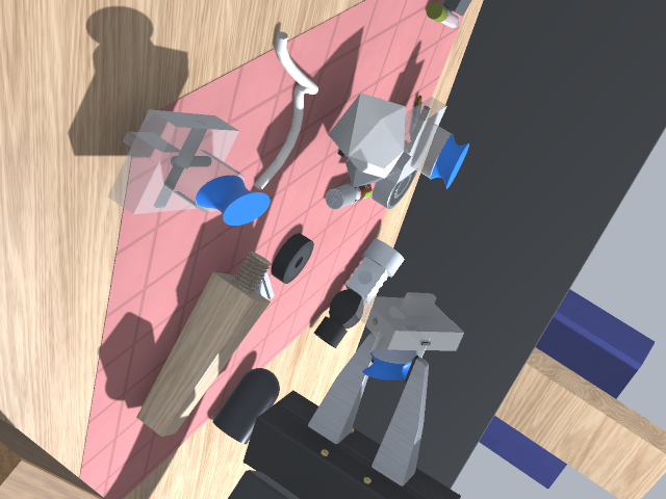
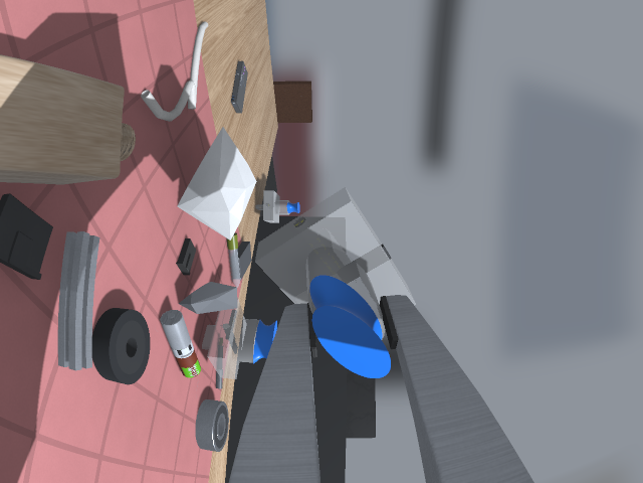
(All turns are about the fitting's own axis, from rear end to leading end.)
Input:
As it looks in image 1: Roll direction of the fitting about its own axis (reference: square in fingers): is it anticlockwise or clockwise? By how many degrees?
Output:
Clockwise, 31°
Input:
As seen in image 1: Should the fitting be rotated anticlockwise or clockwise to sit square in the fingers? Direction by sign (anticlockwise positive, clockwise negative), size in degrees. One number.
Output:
31
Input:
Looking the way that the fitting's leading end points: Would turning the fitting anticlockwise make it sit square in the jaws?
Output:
No
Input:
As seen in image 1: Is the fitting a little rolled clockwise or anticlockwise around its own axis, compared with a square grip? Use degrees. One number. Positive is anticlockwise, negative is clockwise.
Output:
-31
